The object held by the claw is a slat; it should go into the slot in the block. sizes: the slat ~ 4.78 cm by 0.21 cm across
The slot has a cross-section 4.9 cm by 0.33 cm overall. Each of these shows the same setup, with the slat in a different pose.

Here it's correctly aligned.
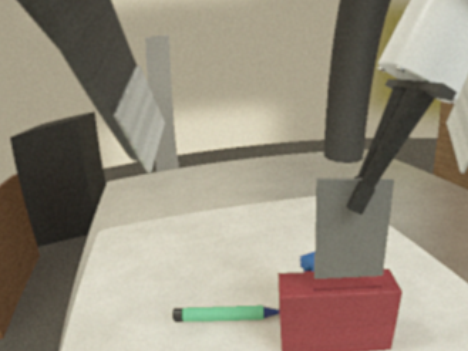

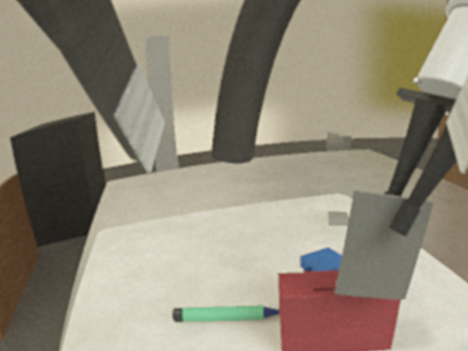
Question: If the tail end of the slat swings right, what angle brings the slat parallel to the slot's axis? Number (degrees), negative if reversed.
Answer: -6

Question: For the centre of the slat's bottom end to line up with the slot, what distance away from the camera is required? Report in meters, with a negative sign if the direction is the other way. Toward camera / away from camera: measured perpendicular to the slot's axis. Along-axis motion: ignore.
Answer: 0.0159

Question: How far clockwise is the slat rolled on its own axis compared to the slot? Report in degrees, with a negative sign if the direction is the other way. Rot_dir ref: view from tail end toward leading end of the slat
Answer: 4

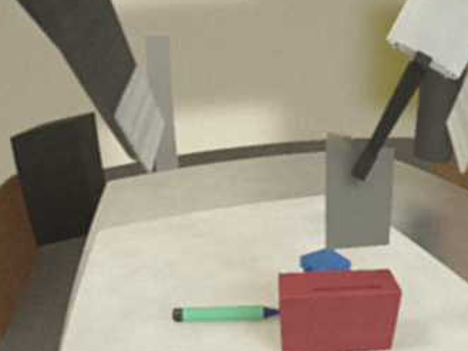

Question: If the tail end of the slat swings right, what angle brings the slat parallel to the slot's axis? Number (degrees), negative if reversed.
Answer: 2

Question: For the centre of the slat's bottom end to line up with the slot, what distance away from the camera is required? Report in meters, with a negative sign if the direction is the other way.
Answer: -0.0128

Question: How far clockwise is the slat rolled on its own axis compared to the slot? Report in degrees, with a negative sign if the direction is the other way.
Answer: -10

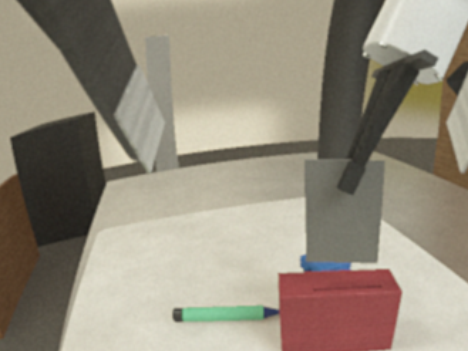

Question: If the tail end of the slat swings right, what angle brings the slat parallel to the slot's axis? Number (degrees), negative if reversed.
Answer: 2

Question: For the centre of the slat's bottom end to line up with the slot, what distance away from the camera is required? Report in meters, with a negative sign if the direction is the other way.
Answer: 0.0013

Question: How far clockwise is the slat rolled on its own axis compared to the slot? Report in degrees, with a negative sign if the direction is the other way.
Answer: 10

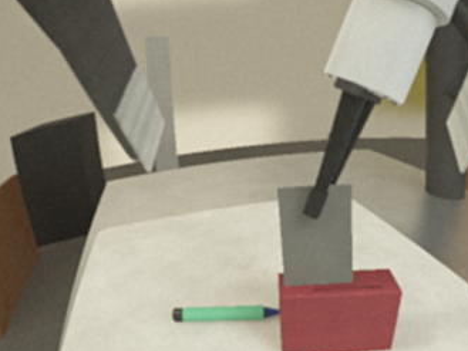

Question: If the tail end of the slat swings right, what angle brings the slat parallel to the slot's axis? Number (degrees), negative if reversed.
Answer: 4

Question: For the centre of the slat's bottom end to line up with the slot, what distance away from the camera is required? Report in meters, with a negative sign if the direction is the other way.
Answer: -0.0009

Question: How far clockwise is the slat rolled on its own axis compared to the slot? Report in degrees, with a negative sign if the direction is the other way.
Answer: 3
